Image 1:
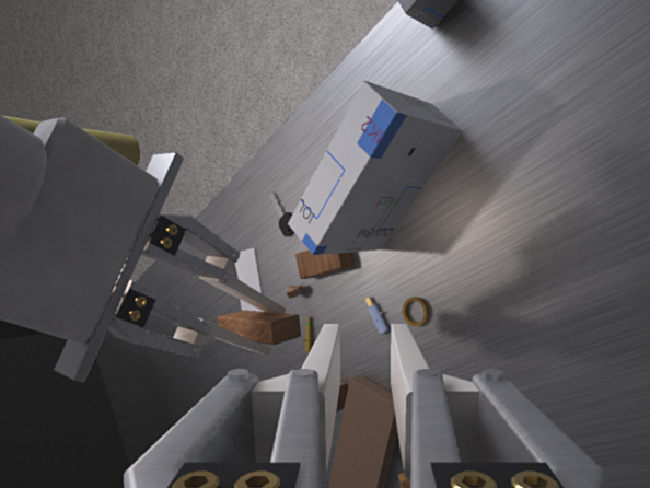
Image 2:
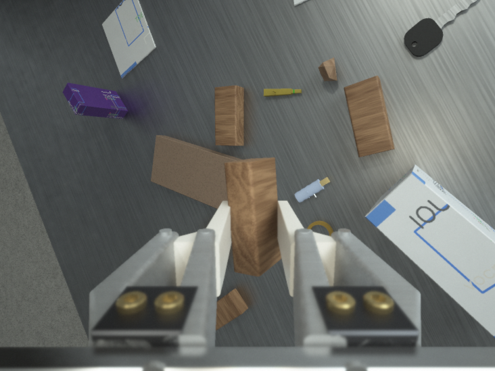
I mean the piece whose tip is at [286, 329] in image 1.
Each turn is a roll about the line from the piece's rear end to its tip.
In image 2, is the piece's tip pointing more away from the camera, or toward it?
Away

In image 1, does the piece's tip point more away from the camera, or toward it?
Toward

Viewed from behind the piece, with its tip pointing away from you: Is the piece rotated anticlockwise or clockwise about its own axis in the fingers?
Clockwise
